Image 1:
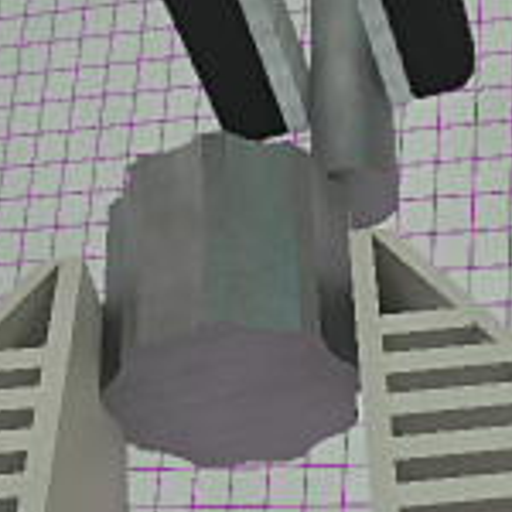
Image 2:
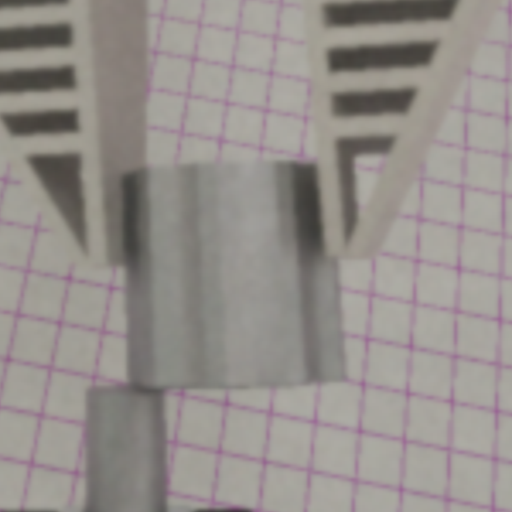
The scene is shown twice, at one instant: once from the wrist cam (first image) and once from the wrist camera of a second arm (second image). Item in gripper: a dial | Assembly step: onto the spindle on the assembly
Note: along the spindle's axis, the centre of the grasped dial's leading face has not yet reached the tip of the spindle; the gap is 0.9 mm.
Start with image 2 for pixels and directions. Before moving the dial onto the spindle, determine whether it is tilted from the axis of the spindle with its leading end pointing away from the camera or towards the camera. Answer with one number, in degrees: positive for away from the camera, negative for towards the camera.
-3
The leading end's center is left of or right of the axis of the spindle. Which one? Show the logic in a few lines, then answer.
Leading end at (238, 382), spindle at (125, 389)
Gap along the axis ≈ 0.9 mm
Pushed straight on, it lands at (238, 392)
Its miss has a component of 112.4 px right
Scale that way ≈ 9.33 px/mm
Offset = 112.4 / 9.33 = 12.0 mm
So: Right
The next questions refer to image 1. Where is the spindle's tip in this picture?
(355, 199)
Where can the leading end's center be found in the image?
(231, 215)
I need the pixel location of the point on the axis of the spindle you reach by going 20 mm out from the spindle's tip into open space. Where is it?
(359, 358)
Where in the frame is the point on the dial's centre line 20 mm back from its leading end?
(234, 383)
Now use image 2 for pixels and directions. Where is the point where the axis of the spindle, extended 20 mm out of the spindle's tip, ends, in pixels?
(126, 195)
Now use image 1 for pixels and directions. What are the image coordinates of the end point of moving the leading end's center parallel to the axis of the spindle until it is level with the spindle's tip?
(231, 208)
